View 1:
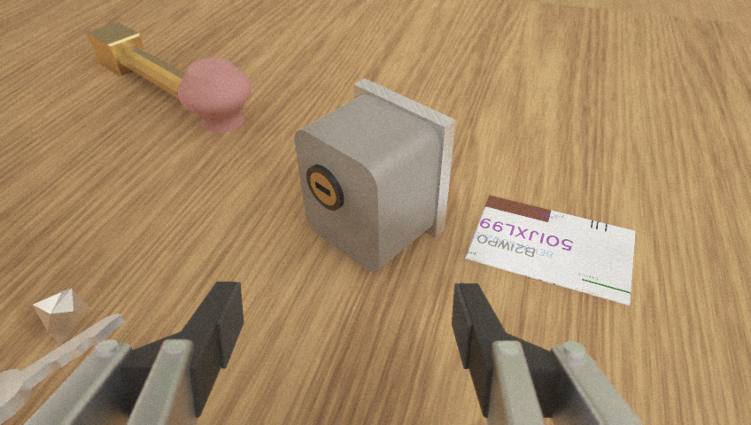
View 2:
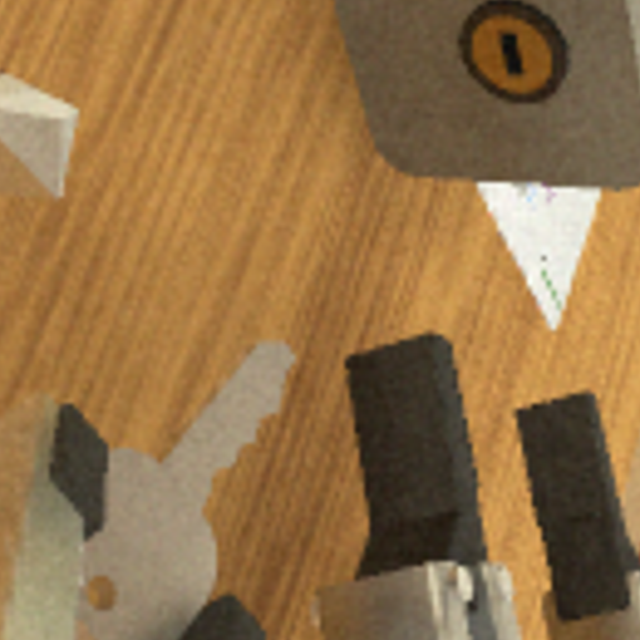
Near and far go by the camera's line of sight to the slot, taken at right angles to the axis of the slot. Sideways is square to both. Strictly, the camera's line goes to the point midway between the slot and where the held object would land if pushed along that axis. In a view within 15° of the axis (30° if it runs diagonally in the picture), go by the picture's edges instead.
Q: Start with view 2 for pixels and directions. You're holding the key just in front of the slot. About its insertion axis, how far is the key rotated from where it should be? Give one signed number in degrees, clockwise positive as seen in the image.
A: -25°
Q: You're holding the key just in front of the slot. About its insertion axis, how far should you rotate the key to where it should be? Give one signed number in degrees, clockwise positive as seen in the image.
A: +25°
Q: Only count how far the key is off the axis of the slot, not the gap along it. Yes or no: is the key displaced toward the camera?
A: Yes
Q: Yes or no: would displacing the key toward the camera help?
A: No
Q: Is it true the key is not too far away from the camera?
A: Yes
